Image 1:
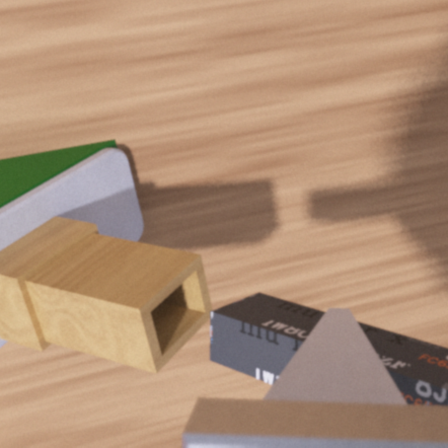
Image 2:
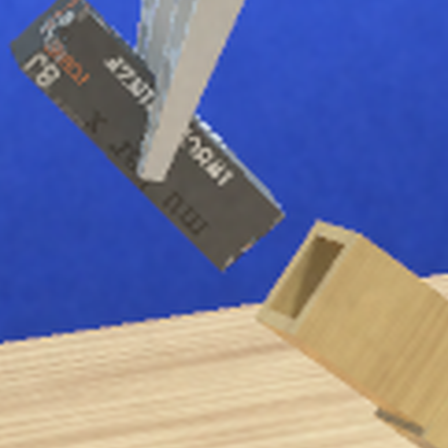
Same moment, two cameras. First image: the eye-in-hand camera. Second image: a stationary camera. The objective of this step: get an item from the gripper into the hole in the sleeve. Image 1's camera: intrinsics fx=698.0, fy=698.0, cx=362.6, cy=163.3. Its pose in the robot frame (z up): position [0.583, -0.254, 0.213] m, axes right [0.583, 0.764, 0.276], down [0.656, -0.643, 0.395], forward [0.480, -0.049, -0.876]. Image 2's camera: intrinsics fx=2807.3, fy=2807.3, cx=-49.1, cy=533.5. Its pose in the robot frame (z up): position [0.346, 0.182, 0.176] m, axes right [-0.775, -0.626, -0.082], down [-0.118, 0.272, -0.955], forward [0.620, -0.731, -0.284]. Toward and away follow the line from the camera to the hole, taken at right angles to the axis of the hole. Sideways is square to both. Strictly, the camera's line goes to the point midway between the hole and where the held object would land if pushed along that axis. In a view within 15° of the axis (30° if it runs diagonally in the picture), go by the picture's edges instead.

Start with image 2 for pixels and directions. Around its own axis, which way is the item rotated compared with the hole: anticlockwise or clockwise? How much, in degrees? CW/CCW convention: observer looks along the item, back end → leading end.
clockwise, 18 degrees

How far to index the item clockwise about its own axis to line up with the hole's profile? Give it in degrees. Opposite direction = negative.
-18

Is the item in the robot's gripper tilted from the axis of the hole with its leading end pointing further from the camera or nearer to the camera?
further

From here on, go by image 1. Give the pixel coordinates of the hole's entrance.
(179, 312)

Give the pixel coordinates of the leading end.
(233, 324)

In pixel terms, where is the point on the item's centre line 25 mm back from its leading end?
(310, 350)

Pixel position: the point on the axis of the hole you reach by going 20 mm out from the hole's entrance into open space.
(241, 327)

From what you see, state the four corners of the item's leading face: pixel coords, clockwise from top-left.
(210, 312), (255, 294), (255, 336), (209, 357)

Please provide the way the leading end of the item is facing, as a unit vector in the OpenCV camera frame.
[-0.84, -0.13, 0.53]

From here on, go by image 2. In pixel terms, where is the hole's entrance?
(306, 276)

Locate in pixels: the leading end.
(247, 233)

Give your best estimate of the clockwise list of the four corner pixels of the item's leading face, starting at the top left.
(212, 248), (270, 196), (283, 218), (224, 271)

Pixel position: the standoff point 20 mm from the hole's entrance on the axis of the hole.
(238, 227)

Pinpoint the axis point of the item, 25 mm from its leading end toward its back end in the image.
(173, 157)

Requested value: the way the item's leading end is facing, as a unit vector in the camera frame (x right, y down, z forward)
[0.67, 0.59, 0.45]

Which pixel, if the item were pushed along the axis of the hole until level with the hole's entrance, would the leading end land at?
(306, 276)

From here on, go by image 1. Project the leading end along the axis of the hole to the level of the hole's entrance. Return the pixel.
(179, 311)
